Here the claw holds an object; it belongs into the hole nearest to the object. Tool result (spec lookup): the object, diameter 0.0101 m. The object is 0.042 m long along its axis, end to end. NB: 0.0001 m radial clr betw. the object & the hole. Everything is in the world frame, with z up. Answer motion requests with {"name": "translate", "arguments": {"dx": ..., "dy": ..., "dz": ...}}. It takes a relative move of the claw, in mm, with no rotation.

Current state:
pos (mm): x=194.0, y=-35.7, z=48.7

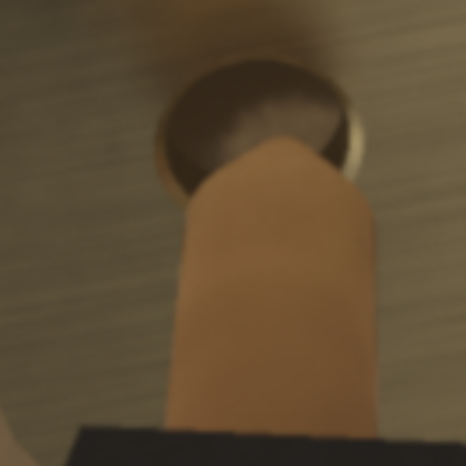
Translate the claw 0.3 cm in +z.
{"name": "translate", "arguments": {"dx": 0.0, "dy": 0.0, "dz": 3.0}}
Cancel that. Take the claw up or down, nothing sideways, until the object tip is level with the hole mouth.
{"name": "translate", "arguments": {"dx": 0.0, "dy": 0.0, "dz": -1.3}}
